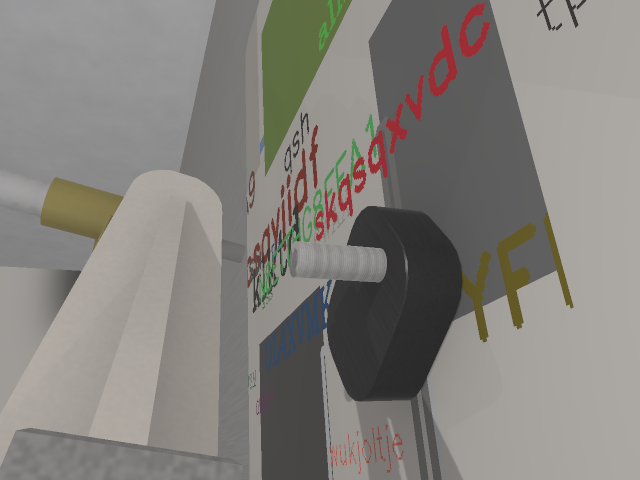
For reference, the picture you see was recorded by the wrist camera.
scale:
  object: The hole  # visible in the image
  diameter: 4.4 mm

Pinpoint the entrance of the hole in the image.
[294, 259]

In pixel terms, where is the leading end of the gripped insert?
[242, 254]

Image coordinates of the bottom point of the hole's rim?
[293, 269]

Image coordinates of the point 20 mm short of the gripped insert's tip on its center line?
[144, 227]

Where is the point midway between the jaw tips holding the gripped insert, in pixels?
[171, 213]

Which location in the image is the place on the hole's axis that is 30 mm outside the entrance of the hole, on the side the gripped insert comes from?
[143, 248]

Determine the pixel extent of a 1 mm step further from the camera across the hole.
1.4

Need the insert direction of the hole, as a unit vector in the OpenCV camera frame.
[0.94, 0.08, 0.33]

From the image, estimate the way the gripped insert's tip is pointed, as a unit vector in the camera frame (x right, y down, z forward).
[0.92, 0.27, 0.29]

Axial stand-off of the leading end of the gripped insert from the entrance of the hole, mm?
10.5 mm

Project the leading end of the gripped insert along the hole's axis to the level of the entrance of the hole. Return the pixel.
[291, 258]

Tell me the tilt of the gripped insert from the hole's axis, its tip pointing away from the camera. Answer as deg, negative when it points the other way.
-2

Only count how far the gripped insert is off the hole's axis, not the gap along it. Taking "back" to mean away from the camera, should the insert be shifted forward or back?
forward

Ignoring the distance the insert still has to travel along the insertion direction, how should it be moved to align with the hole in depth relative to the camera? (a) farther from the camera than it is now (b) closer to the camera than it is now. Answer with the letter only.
b

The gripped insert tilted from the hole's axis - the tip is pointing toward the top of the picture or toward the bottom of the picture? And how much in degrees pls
11° down

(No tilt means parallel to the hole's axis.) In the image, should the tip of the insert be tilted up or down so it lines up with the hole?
up
